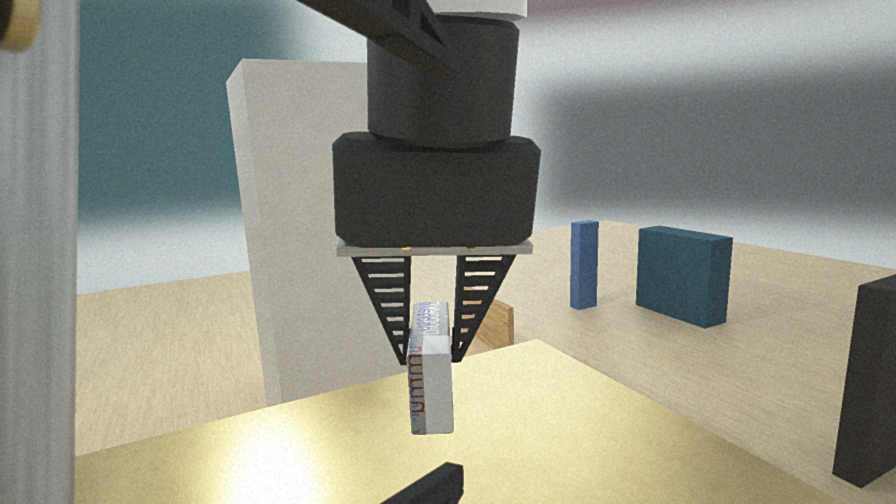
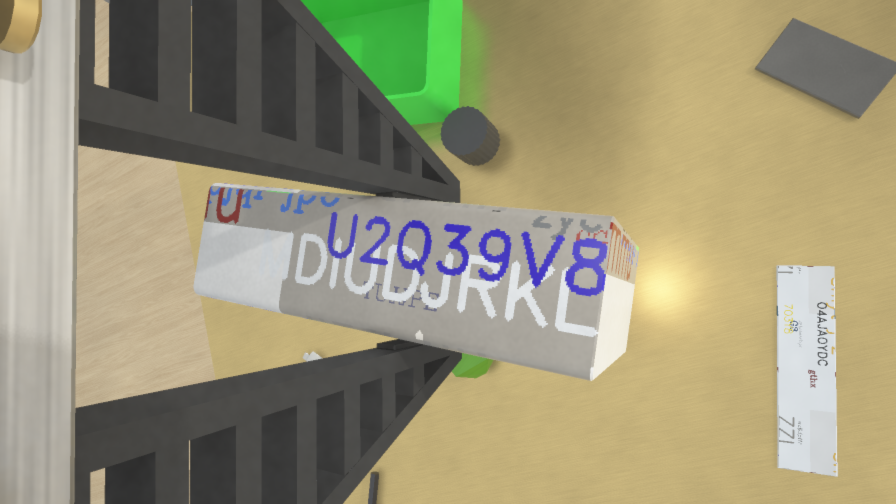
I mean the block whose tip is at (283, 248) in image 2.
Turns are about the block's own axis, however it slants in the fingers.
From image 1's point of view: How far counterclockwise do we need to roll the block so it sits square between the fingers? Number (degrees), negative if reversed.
-4
